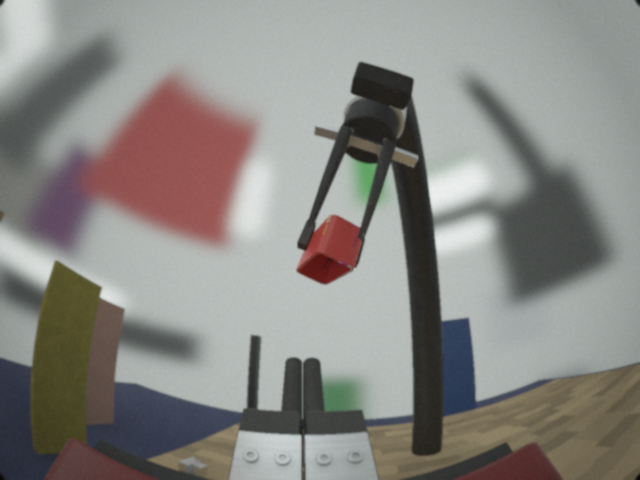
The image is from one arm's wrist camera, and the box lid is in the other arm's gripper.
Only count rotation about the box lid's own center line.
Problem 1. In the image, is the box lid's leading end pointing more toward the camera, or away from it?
Toward

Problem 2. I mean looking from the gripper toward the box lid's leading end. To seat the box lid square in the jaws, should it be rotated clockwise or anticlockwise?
Clockwise

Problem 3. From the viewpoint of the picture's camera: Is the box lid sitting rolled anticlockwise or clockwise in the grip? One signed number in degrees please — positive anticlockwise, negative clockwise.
-17

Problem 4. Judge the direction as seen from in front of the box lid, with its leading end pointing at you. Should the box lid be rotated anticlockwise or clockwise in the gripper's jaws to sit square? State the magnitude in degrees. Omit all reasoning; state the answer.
Anticlockwise, 17°
